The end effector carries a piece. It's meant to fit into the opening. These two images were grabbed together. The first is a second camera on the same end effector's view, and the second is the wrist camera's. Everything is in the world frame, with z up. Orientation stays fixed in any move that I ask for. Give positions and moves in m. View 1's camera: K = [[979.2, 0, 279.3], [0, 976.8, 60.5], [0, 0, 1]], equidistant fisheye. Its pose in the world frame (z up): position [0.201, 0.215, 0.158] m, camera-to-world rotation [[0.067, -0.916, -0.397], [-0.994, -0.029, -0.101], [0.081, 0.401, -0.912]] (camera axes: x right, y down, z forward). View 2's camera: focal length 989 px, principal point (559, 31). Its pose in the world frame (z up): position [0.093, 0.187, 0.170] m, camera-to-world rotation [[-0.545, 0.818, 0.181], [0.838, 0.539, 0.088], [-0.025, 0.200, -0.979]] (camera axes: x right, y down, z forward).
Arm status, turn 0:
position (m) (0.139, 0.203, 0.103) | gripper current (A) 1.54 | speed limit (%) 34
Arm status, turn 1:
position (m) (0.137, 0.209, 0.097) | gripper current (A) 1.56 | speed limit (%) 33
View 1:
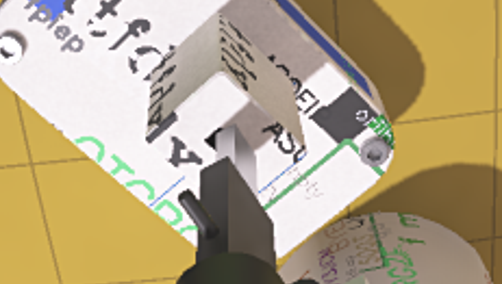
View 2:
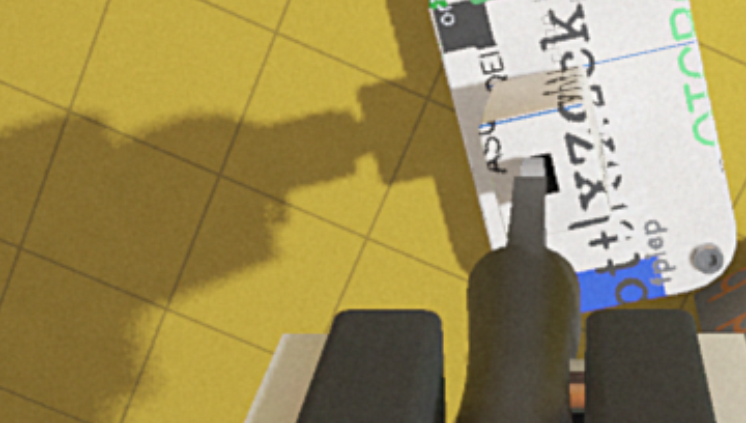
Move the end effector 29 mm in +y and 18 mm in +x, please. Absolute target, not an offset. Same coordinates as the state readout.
(0.155, 0.238, 0.097)
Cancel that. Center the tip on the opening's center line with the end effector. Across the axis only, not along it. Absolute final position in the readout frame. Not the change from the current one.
(0.136, 0.210, 0.097)
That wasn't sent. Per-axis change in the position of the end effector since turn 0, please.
(-0.002, 0.006, -0.006)
